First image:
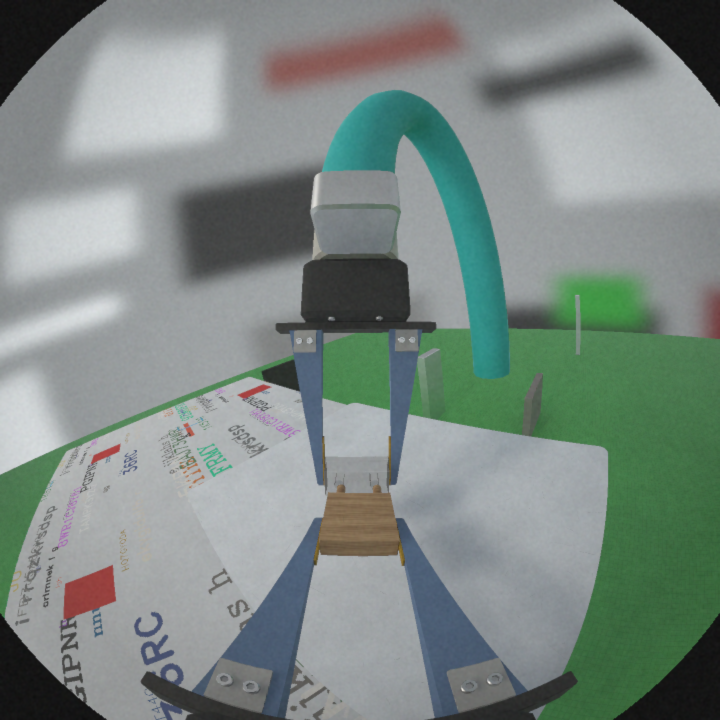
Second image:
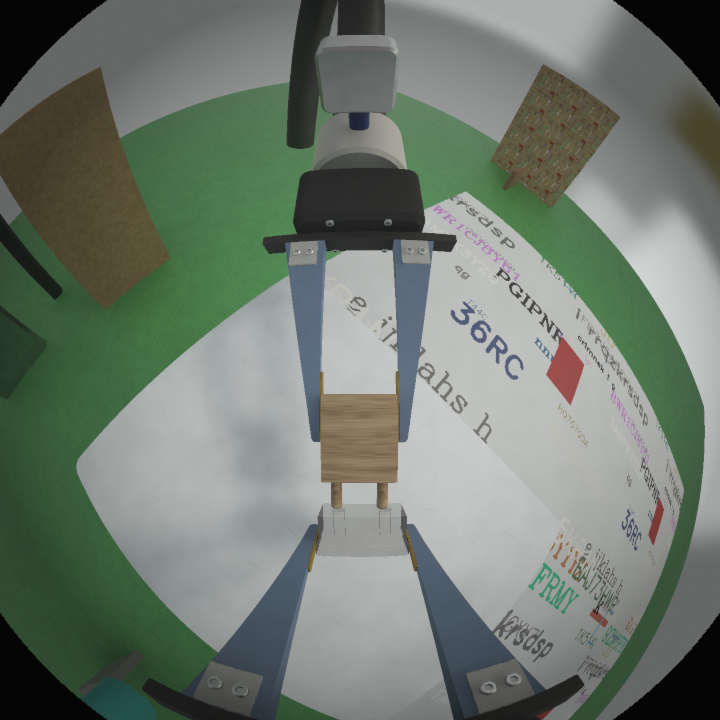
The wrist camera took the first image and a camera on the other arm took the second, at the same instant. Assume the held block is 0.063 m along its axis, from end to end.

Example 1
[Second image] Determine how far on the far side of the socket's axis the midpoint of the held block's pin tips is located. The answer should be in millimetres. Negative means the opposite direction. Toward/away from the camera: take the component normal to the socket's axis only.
2
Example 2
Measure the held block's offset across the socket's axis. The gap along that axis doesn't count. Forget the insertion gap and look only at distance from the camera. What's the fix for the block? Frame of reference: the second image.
Move it toward the camera.
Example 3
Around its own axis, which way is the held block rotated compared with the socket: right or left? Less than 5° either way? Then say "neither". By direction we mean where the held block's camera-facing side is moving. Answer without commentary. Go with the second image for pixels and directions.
neither
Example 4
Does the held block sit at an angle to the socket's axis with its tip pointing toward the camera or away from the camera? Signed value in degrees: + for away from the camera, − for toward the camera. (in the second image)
-2
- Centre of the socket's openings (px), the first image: (356, 484)
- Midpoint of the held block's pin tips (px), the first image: (359, 487)
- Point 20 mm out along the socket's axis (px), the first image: (356, 499)
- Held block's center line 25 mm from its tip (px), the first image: (359, 507)
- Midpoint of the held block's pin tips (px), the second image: (359, 507)
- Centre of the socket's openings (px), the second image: (362, 509)
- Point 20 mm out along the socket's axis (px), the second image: (362, 475)
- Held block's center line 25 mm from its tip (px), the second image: (359, 464)
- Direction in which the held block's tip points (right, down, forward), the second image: [0.00, 0.98, -0.21]
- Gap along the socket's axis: 0 mm
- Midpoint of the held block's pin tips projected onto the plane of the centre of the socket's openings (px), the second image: (359, 508)
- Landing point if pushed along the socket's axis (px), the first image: (359, 487)
